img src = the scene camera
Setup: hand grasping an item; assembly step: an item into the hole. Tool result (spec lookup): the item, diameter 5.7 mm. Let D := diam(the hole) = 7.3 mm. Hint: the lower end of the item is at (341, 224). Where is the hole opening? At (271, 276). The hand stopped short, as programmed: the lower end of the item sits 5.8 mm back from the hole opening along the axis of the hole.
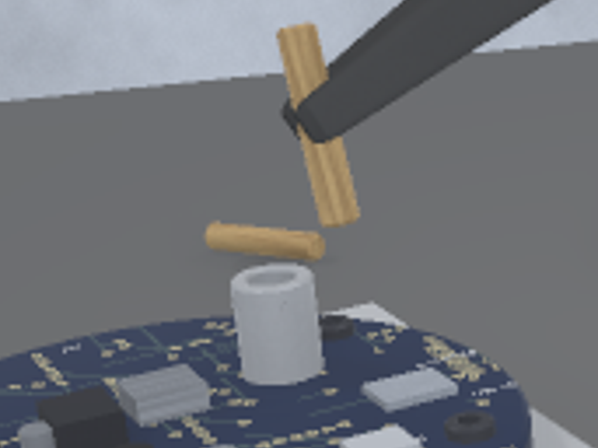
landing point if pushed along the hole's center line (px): (345, 263)

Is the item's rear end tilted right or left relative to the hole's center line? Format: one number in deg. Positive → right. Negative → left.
-6

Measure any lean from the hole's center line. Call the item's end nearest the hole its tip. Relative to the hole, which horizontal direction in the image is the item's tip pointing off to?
Right
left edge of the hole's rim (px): (245, 279)
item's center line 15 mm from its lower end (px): (316, 119)
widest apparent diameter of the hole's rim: 51 px
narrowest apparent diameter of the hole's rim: 16 px
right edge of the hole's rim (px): (296, 273)
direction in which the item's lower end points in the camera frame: [0.21, 0.94, 0.28]

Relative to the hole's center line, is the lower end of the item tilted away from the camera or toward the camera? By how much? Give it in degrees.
toward, 11°

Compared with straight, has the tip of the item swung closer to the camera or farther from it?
closer
